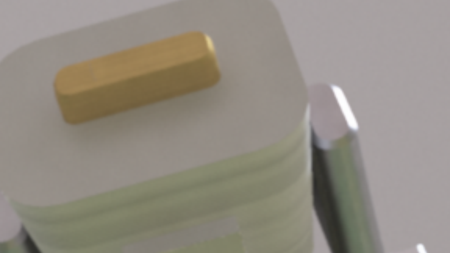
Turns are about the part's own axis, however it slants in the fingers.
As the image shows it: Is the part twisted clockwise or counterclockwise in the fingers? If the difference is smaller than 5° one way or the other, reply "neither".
neither
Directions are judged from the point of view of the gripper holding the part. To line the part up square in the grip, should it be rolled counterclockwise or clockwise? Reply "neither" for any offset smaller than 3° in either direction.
neither
